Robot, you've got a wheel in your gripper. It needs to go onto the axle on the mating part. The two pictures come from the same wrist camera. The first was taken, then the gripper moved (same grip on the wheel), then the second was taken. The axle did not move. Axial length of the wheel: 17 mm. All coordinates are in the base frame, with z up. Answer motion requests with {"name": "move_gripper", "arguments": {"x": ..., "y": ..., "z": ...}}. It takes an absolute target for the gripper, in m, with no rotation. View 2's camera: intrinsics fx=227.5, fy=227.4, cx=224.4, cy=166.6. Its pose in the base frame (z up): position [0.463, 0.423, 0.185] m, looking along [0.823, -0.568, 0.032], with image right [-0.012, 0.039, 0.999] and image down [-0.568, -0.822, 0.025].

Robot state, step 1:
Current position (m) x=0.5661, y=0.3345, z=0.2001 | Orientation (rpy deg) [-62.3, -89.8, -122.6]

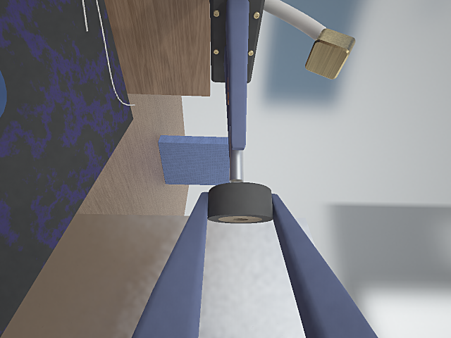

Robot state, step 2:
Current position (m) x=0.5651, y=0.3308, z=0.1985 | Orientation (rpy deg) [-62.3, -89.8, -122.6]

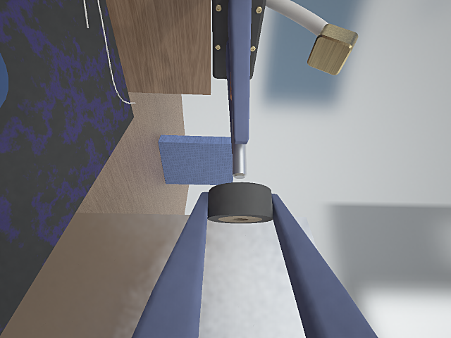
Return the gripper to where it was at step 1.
{"name": "move_gripper", "arguments": {"x": 0.5661, "y": 0.3345, "z": 0.2001}}
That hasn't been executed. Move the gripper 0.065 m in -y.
{"name": "move_gripper", "arguments": {"x": 0.5651, "y": 0.2658, "z": 0.1985}}
